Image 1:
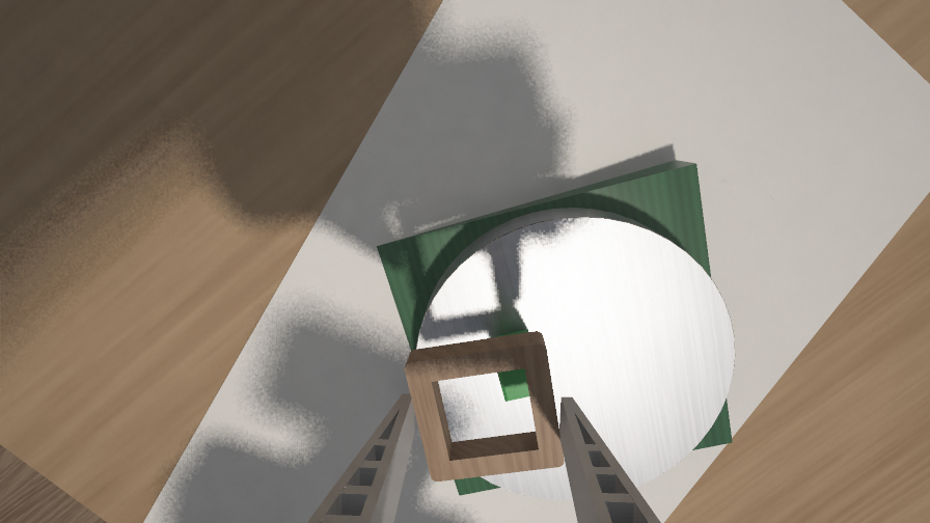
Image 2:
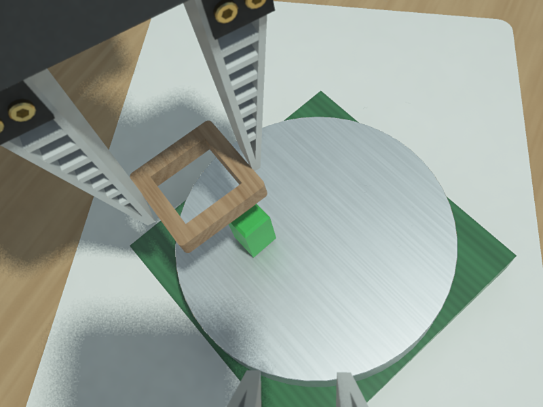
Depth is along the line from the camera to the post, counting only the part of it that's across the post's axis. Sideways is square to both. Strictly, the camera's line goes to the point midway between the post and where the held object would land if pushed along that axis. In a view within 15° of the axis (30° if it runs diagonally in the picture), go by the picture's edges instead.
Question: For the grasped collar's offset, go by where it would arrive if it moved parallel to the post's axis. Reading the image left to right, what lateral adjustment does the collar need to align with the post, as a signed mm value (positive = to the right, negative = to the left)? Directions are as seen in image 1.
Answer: +11.3 mm
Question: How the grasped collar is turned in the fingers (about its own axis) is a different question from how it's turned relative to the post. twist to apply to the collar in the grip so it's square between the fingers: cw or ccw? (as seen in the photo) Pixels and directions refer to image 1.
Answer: cw
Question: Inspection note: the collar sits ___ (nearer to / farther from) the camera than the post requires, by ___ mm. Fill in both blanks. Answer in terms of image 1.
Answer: Nearer to, 9.3 mm
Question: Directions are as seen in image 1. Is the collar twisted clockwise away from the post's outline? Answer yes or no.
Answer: Yes
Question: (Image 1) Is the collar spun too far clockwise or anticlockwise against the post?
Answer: clockwise
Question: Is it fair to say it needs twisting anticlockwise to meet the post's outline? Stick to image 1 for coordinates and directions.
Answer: Yes
